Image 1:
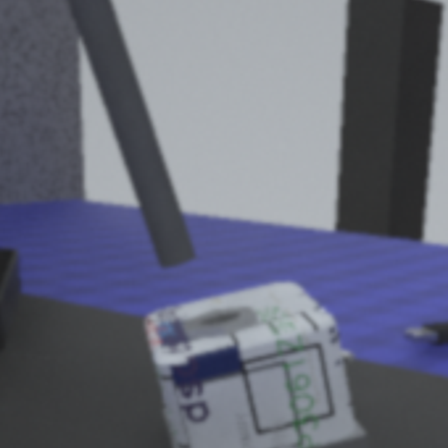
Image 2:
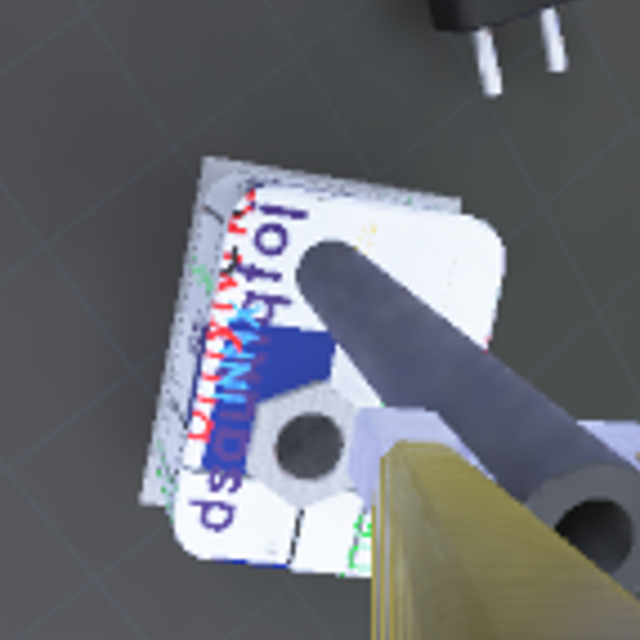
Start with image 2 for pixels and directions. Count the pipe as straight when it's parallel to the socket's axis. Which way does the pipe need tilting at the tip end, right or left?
Left
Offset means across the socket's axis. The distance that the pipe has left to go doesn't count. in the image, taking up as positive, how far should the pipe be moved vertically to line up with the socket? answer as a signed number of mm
-35.5 mm
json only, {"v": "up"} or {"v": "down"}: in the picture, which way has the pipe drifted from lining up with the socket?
{"v": "up"}
